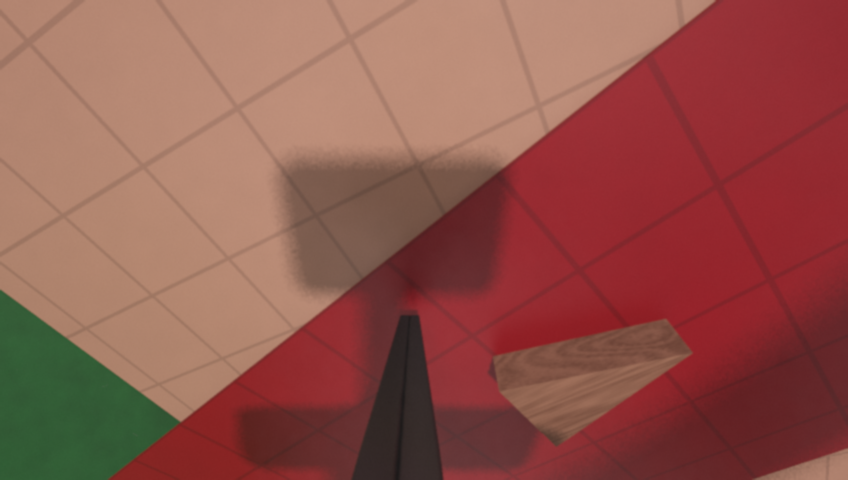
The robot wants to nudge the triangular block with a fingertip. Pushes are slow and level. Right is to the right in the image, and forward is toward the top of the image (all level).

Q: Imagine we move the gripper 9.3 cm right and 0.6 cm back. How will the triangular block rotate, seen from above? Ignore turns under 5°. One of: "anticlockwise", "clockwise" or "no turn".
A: clockwise

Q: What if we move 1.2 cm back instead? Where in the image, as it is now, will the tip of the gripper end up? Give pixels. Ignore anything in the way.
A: (411, 349)

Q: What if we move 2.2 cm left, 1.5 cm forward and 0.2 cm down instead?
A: (342, 285)
